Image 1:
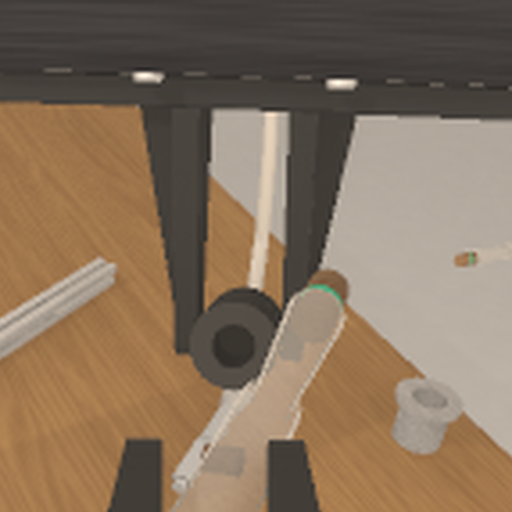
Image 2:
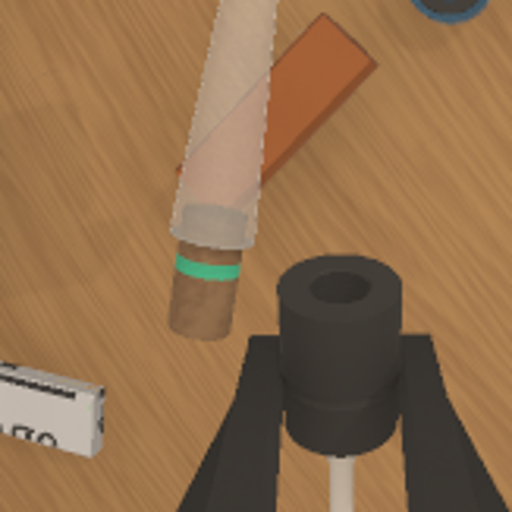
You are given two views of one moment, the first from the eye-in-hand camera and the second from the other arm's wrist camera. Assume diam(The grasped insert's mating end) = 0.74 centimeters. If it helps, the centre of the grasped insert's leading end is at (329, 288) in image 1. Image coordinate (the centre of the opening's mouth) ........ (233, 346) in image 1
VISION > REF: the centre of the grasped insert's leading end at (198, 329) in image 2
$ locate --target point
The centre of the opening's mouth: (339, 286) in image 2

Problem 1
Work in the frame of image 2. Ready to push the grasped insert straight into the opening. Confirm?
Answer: No. Tilt the grasped insert's tail end 12° left and 16° to the near side, pivoting on its tip. Move the grasped insert 17 mm right and 10 mm to the far side. Then push it straight in.
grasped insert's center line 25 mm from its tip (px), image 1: (297, 353)
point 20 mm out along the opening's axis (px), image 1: (221, 369)
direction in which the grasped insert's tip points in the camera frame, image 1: [0.29, -0.29, 0.91]
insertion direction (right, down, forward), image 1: [0.11, -0.01, 0.99]
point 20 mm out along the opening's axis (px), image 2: (337, 140)
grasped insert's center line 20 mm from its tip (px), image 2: (223, 161)
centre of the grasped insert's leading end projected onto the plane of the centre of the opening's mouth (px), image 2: (199, 339)
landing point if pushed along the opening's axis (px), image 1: (329, 287)
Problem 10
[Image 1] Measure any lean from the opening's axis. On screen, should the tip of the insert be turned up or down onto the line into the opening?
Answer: down
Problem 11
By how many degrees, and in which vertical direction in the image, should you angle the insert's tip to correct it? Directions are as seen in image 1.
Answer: 16° down
